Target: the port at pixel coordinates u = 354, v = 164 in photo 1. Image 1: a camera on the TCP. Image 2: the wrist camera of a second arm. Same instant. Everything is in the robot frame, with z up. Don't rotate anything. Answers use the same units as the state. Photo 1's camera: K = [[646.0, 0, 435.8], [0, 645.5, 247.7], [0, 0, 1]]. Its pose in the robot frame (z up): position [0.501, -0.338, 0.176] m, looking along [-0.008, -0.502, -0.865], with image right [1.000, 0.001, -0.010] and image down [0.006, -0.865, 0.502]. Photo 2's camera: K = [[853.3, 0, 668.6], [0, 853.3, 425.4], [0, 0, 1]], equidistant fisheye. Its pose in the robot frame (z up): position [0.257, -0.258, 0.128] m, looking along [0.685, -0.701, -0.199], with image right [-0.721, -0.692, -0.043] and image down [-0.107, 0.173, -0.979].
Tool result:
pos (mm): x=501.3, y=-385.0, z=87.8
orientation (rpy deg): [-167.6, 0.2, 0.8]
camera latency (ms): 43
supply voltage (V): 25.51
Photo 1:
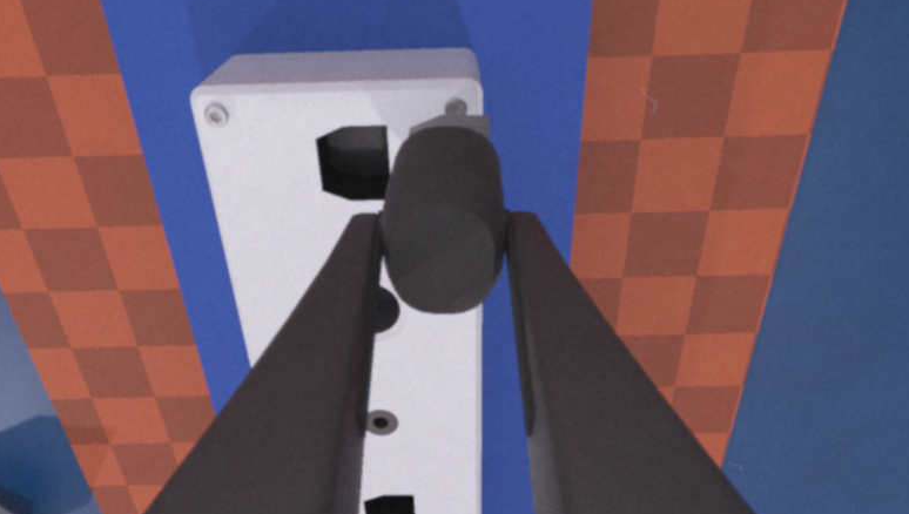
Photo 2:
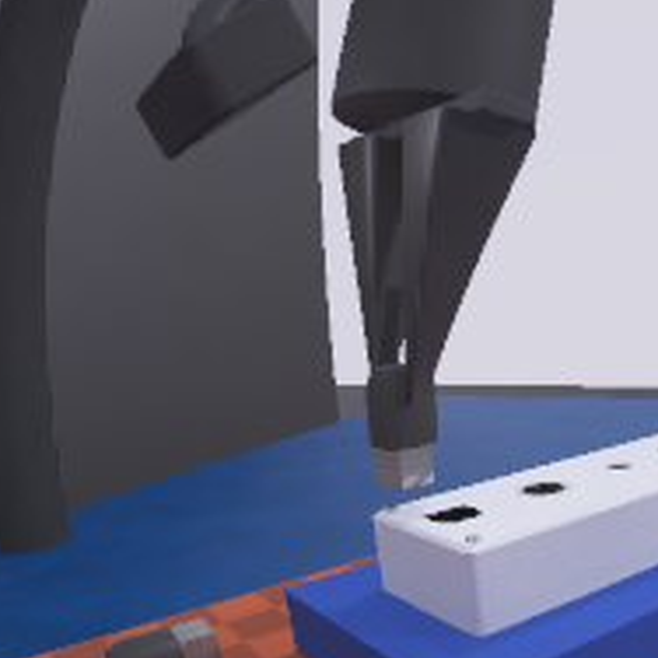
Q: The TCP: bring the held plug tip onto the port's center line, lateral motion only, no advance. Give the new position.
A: x=481.6, y=-390.5, z=87.8
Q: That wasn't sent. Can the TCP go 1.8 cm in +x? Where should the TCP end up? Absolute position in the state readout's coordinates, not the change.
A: x=519.3, y=-385.0, z=87.8
